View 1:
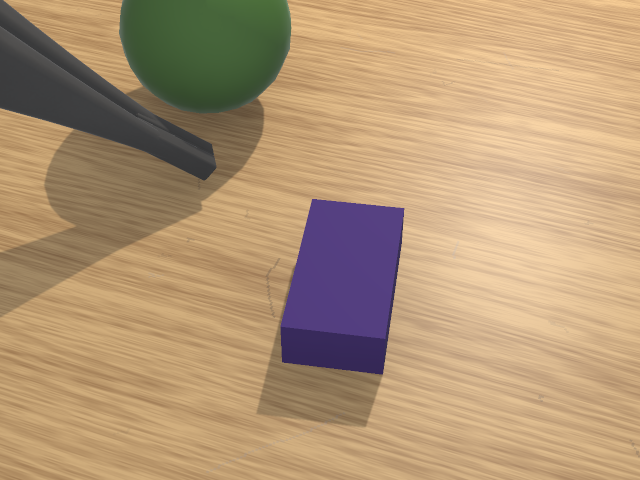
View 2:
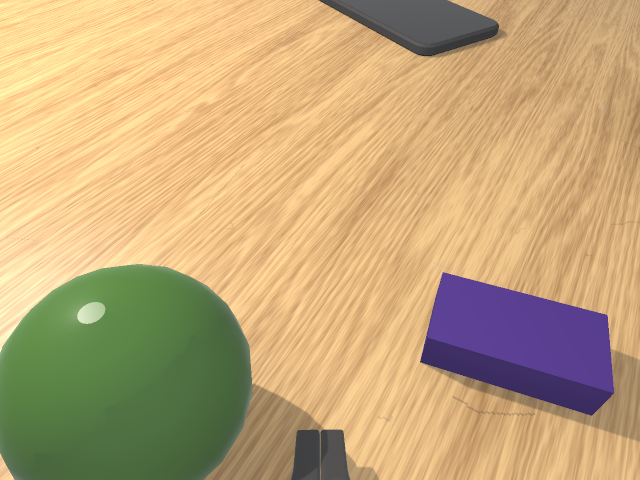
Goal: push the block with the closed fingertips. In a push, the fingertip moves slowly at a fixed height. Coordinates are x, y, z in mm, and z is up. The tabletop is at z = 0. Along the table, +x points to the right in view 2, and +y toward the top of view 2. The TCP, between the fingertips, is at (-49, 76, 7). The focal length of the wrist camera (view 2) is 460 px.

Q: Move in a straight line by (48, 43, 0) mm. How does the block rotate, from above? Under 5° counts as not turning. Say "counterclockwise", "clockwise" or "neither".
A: clockwise
